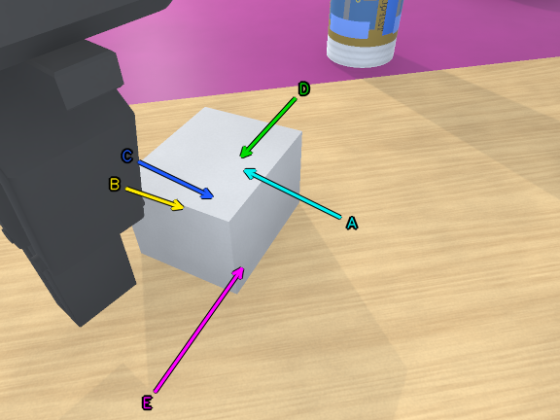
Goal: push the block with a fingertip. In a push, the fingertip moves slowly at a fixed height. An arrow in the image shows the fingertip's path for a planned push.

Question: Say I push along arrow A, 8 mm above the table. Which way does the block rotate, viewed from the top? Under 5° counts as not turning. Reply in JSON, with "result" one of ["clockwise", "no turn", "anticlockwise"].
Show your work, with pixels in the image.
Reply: The push goes from [339, 217] to [245, 170].
In the image, it goes mostly left.
The center of mass is at [219, 193]. Projected to the push's height, it's at [222, 214].
The push's line passes above the center of mass.
Pushing left, above the center of mass, turns it counterclockwise.
Answer: {"result": "anticlockwise"}
